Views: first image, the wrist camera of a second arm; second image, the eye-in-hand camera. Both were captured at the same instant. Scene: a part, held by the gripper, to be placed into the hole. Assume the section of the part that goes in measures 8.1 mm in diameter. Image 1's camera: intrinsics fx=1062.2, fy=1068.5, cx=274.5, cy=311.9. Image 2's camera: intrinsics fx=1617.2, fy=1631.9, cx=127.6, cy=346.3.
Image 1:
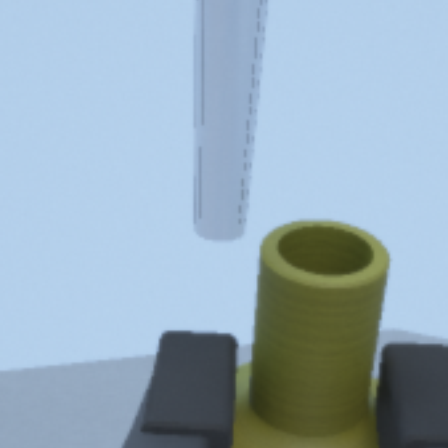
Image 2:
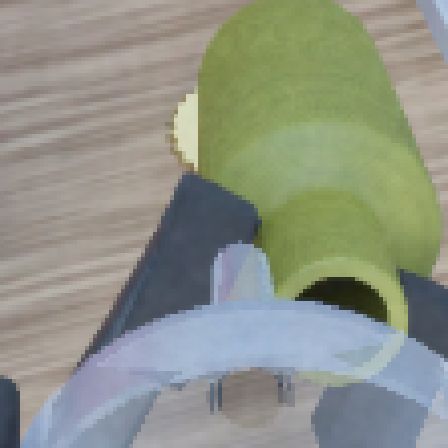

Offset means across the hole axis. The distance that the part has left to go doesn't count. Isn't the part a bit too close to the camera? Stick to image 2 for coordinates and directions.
Yes

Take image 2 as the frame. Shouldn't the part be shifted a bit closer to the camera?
No

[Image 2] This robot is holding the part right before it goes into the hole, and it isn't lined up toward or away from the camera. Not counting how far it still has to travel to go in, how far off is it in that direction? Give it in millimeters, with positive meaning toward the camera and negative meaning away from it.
+8.7 mm

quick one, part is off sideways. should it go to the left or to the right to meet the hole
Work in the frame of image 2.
to the right

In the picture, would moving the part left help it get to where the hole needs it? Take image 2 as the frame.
No

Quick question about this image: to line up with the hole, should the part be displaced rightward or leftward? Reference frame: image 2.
It should be displaced rightward.
